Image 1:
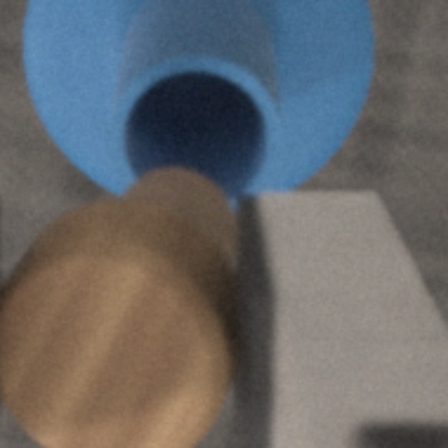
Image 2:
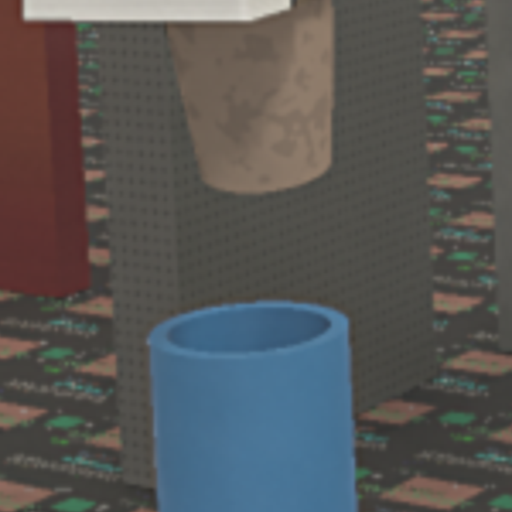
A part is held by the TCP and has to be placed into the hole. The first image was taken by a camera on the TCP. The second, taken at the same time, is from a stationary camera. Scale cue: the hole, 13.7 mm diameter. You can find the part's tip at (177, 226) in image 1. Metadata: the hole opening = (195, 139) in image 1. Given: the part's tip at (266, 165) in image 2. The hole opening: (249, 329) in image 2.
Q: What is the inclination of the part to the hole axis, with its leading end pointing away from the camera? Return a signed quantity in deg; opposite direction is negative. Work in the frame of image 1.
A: -1
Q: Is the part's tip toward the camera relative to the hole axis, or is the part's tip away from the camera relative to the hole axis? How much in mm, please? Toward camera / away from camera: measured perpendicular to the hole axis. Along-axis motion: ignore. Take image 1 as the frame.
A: 2.8 mm away
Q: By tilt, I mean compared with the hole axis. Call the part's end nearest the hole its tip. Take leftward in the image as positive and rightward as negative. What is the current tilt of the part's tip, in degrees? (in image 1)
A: -11°
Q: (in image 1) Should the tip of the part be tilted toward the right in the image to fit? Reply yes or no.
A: no
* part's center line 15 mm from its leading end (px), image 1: (136, 299)
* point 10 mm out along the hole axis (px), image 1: (194, 178)
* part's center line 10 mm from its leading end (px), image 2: (253, 52)
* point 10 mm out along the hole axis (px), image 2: (243, 212)
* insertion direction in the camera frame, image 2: [0.03, 0.99, 0.11]
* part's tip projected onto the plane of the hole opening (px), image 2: (274, 335)
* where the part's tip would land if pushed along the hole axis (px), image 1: (179, 167)
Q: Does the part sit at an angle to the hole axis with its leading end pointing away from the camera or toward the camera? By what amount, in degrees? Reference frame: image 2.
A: 11° away
